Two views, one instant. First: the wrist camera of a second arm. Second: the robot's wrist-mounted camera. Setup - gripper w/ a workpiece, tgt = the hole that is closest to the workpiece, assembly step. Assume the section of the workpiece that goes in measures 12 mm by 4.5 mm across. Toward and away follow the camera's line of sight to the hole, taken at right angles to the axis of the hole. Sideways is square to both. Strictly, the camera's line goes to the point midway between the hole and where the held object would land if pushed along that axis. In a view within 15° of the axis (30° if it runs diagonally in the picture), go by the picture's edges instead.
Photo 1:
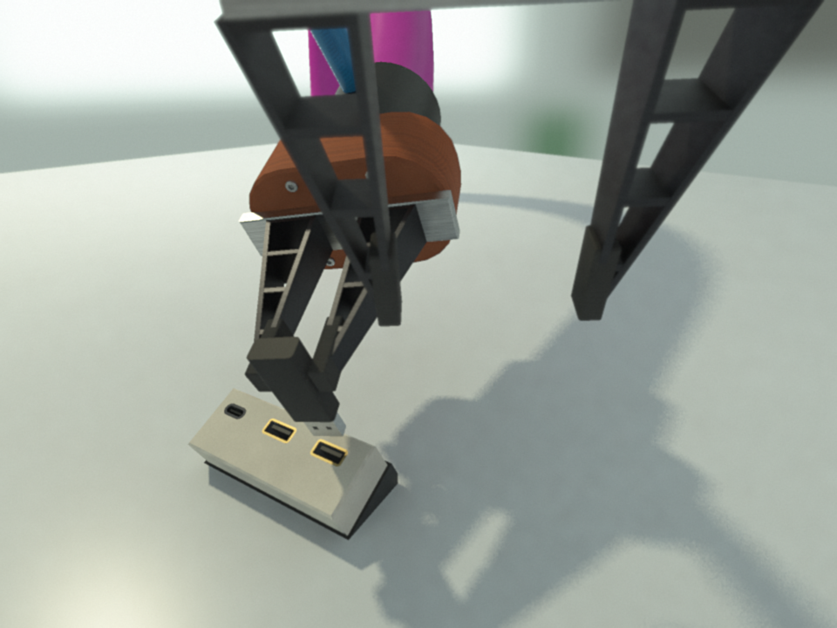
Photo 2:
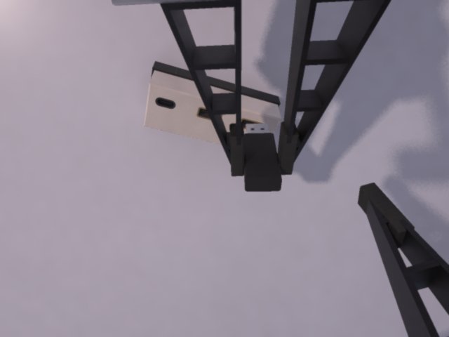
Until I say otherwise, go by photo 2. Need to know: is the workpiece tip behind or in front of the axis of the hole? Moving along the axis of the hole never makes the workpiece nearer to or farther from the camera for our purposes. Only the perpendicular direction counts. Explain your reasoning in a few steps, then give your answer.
Photo 2: tip at (256, 126), hole at (251, 125)
Photo 1: tip at (330, 431), hole at (328, 452)
Let g be the gap along the axis, d the offset away from photo 2's camera, and s the offset to the right in photo 2
s ≈ 2.9 mm
In photo 2 it looks 1.2 mm out along the axis: 0.58 g + 0.82 d - 0.01 s = 1.2
In photo 1 it looks 5.7 mm out along the axis: 0.58 g - 0.62 d - 0.53 s = 5.7
Solving: g = 8.0 mm, d = -4.2 mm
Answer: In front

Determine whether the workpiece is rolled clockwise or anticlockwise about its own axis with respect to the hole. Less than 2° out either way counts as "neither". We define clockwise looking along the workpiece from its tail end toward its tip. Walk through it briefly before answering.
Across its tip, its midline runs from (245, 127) to (267, 126)
Matched to the hole, that would run from (246, 124) to (266, 129)
So it's rolled about 20° anticlockwise
Answer: Anticlockwise

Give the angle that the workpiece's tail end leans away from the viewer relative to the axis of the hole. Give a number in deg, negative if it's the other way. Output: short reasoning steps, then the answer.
Tip at (256, 126)
30 mm back along its center line: (260, 160)
If it were straight, that would be at (261, 163)
The difference has a component of 2.4 px toward the viewer
At about 1.54 px/mm, that's 2.4 / 1.54 = 1.6 mm
Its tail end leans asin(1.6 / 30) = 3° that way, so its tip points away from the viewer
Answer: -3

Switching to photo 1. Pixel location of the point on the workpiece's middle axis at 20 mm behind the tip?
(308, 399)

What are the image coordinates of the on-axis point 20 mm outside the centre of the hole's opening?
(307, 425)

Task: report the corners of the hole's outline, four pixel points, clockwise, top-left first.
(319, 440), (346, 452), (338, 464), (311, 452)

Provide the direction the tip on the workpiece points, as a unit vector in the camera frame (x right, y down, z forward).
[0.25, 0.69, 0.68]

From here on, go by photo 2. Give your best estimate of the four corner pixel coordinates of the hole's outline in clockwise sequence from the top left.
(242, 119), (263, 124), (259, 131), (239, 126)

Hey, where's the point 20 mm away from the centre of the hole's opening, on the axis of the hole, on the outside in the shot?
(253, 146)

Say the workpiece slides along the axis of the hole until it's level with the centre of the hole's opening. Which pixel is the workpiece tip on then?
(255, 118)

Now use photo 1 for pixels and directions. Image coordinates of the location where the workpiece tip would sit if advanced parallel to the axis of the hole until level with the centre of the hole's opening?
(337, 441)
